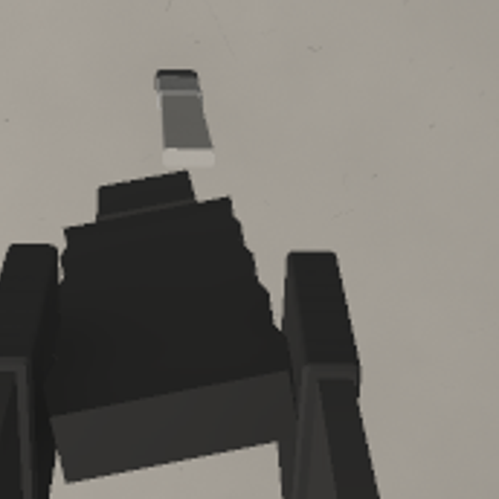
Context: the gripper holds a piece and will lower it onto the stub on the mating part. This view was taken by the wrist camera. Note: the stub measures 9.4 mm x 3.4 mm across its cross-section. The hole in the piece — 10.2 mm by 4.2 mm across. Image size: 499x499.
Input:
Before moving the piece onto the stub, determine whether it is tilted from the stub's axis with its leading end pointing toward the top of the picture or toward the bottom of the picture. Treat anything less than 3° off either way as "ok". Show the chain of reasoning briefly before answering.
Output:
Leading end at (147, 204)
50 mm back along its center line: (162, 317)
If it were straight, that would be at (146, 308)
The difference has a component of 9.4 px toward the bottom of the picture
At about 7.63 px/mm, that's 9.4 / 7.63 = 1.2 mm
Its tail end leans asin(1.2 / 50) = 1° that way, so its leading end points toward the top of the picture
Final answer: ok
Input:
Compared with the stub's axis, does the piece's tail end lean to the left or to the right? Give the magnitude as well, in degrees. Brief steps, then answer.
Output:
Leading end at (147, 204)
50 mm back along its center line: (162, 317)
If it were straight, that would be at (146, 308)
The difference has a component of 15.7 px to the right
At about 8.07 px/mm, that's 15.7 / 8.07 = 1.9 mm
Its tail end leans asin(1.9 / 50) = 2° that way, so its leading end points to the left
Final answer: 2° right
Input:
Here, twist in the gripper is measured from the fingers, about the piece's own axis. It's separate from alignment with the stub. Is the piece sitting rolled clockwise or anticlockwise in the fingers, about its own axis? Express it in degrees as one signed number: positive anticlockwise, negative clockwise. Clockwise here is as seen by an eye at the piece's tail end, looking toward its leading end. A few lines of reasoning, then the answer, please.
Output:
Across its leading end, its midline runs from (102, 213) to (193, 195)
Square in the fingers, that would run from (101, 204) to (193, 204)
So it's rolled about 12° anticlockwise
Final answer: 12
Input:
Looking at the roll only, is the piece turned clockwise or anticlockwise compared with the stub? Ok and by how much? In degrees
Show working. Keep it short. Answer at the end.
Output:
Across its leading end, its midline runs from (102, 213) to (193, 195)
Matched to the stub, that would run from (101, 204) to (193, 204)
So it's rolled about 12° anticlockwise
Final answer: 12° anticlockwise
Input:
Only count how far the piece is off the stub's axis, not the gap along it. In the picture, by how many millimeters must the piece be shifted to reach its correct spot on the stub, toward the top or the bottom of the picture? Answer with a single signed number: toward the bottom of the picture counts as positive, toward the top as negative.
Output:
-3.9 mm
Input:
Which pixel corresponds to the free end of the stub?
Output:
(188, 158)
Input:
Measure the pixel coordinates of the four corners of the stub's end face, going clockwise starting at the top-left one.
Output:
(163, 148), (214, 149), (213, 167), (162, 166)
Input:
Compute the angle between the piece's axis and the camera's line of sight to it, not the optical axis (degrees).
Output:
16
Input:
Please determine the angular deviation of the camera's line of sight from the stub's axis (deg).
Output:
13
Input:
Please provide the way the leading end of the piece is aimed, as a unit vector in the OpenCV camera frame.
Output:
[-0.08, -0.24, 0.97]
